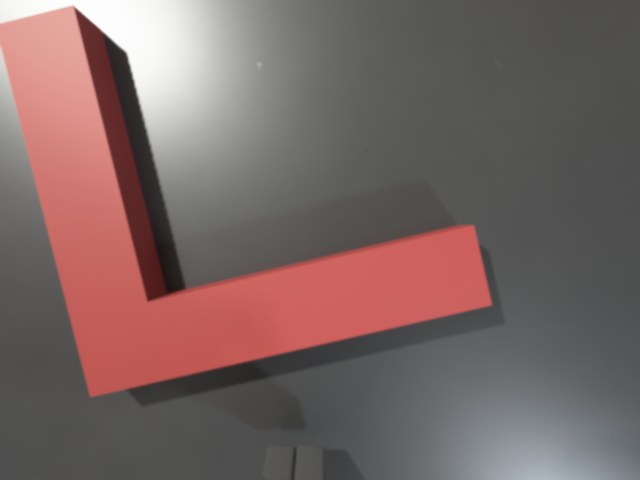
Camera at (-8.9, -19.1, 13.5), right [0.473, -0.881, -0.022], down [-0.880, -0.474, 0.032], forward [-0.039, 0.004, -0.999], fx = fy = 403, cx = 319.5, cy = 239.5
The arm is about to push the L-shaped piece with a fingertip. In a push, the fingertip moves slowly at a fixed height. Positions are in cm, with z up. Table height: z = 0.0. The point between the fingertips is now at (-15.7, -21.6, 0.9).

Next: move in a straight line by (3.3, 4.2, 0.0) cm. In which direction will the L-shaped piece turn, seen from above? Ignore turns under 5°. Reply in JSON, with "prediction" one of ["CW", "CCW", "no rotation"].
{"prediction": "no rotation"}
